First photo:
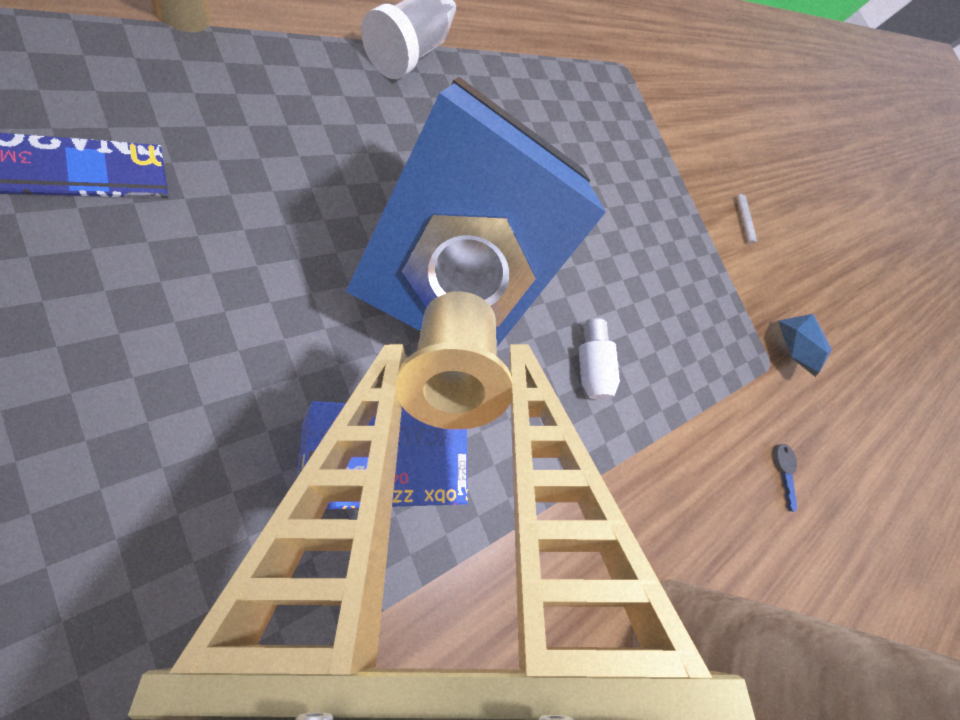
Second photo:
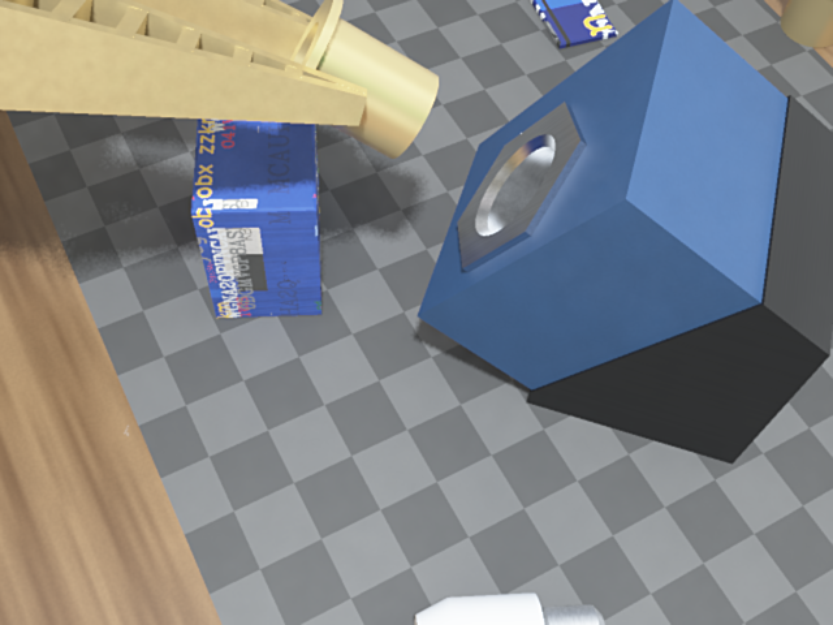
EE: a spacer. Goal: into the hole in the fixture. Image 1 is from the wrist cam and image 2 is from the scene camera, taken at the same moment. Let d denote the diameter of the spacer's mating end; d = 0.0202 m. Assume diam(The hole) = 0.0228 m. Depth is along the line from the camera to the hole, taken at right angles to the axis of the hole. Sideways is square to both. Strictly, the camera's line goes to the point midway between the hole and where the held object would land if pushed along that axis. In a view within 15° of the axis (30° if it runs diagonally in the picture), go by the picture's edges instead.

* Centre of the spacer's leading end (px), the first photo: (459, 322)
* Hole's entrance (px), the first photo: (468, 275)
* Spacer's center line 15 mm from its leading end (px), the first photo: (456, 358)
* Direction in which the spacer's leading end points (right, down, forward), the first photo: [0.01, -0.68, 0.74]
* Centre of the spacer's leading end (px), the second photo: (413, 116)
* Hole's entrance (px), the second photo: (513, 184)
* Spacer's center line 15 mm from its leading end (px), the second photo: (352, 82)
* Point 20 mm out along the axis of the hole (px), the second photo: (444, 133)
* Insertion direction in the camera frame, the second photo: [0.79, 0.51, 0.34]
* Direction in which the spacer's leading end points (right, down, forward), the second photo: [0.85, 0.41, 0.34]
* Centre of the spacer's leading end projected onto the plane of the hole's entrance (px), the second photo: (510, 187)
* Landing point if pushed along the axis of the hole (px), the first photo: (467, 278)

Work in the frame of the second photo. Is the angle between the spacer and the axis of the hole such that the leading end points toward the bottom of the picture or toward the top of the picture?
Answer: Up

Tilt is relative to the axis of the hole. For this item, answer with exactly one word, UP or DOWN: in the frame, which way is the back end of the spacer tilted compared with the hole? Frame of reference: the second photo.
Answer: DOWN

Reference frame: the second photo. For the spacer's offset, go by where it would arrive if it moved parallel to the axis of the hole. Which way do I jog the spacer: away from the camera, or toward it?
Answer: toward

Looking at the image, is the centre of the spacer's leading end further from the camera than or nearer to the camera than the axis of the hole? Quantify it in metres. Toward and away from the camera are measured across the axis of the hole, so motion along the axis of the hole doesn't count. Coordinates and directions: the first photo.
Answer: Further, 0.0012 m

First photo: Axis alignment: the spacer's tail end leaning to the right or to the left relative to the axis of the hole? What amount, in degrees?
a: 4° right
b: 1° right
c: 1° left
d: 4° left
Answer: a
